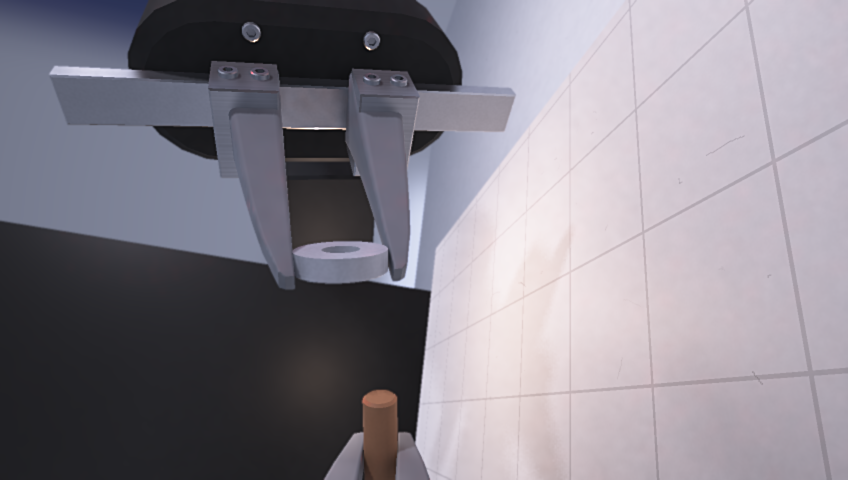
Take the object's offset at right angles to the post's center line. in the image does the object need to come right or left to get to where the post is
right
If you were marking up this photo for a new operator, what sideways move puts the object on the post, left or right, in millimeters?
Right, 7.8 mm
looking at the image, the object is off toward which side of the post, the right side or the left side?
the left side
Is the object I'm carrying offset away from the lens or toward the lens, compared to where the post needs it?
It's offset away from the lens.
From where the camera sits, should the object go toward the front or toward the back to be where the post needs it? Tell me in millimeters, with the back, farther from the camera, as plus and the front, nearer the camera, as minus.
-3.6 mm
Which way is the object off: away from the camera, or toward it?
away
